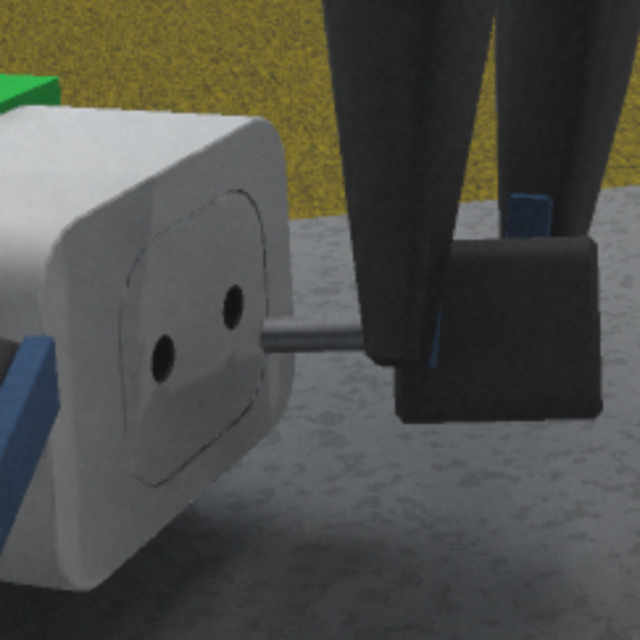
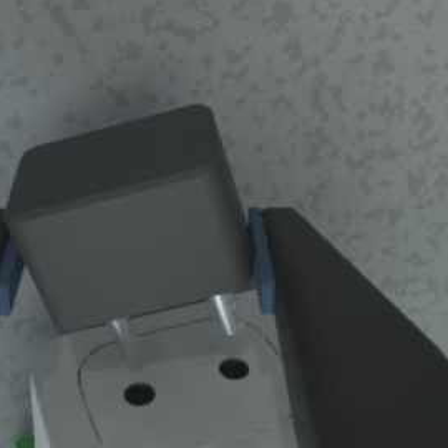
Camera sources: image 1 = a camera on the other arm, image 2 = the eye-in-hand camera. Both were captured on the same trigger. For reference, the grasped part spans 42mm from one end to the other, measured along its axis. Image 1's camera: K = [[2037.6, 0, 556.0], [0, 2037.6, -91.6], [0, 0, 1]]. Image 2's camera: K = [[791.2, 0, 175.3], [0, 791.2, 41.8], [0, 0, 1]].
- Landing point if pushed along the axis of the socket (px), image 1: (204, 328)

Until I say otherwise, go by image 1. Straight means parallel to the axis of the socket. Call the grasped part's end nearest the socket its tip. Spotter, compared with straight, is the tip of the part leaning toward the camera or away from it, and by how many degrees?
Toward the camera, 16°

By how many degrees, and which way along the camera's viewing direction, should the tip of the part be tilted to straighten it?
16° away from the camera
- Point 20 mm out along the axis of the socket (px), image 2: (188, 291)
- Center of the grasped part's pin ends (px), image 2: (181, 340)
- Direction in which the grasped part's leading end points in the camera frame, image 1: [-1.00, 0.03, 0.02]

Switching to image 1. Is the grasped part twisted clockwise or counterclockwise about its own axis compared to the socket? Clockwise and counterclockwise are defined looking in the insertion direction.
Clockwise
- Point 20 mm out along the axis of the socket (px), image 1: (343, 345)

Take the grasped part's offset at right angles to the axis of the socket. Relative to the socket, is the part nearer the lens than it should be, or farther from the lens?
Farther

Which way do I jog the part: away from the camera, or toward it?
toward
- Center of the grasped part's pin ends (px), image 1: (273, 334)
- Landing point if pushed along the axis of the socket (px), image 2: (181, 383)

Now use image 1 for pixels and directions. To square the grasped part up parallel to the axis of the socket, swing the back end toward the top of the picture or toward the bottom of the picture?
Down
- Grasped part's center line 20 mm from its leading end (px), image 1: (430, 330)
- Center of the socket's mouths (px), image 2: (187, 381)
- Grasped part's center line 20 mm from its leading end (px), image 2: (149, 257)
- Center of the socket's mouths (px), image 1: (199, 332)
